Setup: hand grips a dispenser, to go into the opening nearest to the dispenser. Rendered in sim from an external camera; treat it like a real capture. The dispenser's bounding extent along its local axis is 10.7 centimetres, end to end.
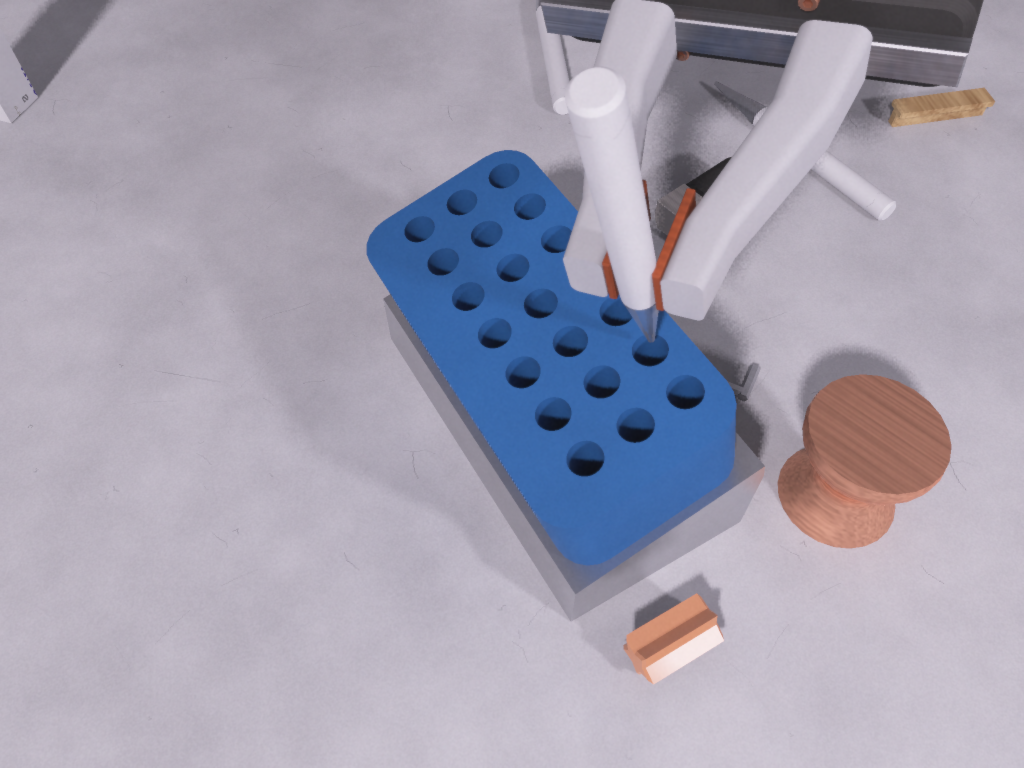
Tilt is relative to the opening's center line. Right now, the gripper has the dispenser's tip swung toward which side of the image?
Right

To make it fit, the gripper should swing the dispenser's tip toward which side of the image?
Left

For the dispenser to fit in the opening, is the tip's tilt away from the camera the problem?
Yes

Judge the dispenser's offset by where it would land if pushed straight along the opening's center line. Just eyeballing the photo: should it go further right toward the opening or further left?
It should go further left.

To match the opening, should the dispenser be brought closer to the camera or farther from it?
Closer
